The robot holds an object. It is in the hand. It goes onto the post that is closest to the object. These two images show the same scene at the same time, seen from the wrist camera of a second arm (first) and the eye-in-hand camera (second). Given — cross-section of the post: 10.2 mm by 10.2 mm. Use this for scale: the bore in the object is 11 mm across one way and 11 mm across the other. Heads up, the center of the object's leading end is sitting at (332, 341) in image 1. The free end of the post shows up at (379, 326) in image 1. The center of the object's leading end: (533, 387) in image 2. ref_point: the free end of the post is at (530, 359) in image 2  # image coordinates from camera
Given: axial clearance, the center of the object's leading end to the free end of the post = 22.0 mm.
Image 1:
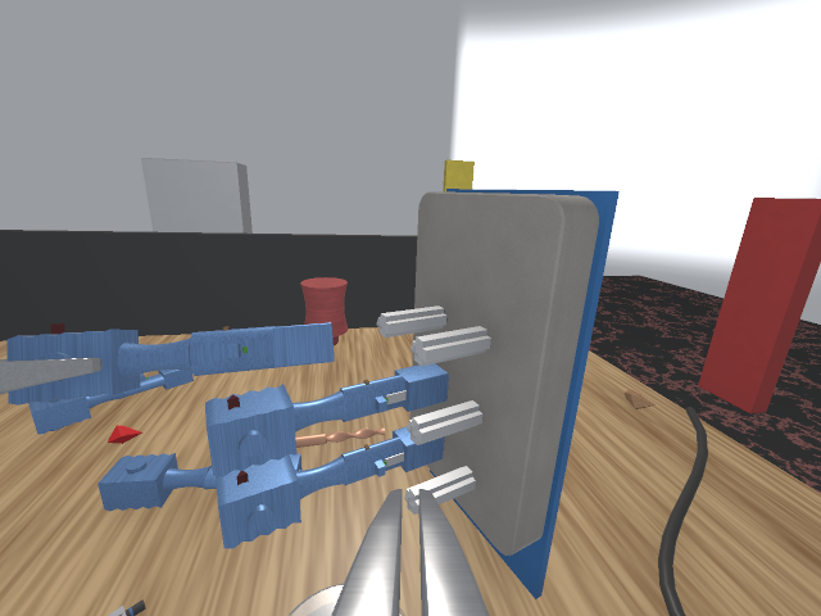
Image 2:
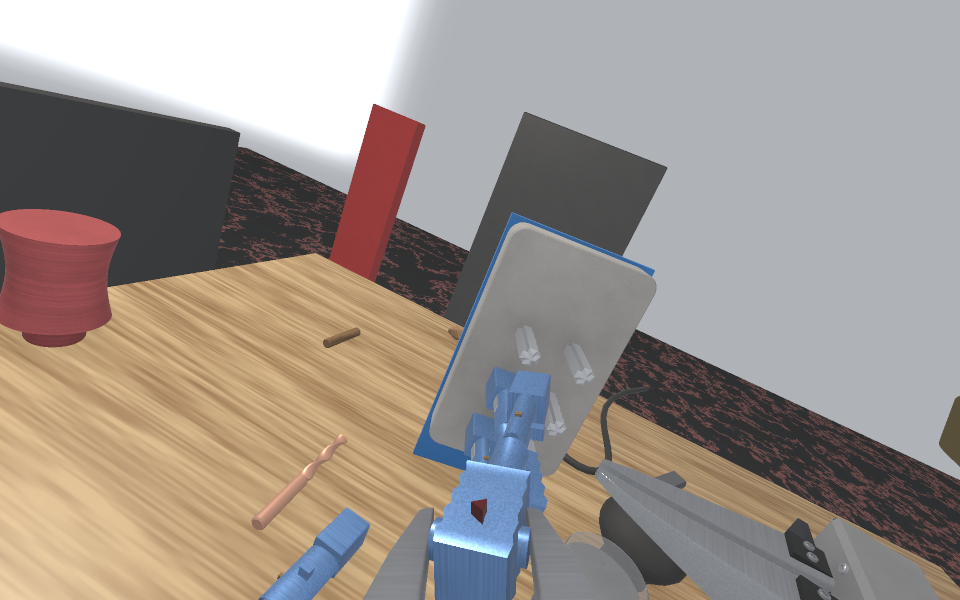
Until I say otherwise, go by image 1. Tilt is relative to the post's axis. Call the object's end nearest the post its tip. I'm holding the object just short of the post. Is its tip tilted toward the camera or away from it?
Toward the camera.
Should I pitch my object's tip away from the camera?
Yes.
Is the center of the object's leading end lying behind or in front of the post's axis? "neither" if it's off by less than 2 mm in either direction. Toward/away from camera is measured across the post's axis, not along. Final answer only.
neither
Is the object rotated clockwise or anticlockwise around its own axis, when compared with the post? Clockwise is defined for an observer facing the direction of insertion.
anticlockwise
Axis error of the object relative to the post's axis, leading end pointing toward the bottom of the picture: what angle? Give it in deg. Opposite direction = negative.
4.0
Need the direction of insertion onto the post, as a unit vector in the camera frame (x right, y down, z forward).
[0.87, -0.11, 0.47]
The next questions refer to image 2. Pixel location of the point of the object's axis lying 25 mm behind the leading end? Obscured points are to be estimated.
(524, 413)
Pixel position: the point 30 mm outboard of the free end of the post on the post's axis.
(537, 389)
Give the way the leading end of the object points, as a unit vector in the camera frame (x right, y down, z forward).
[0.26, -0.26, 0.93]
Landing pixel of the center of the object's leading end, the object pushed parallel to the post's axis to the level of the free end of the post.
(528, 365)
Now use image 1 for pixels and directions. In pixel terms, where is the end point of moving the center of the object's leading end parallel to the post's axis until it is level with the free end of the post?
(379, 334)
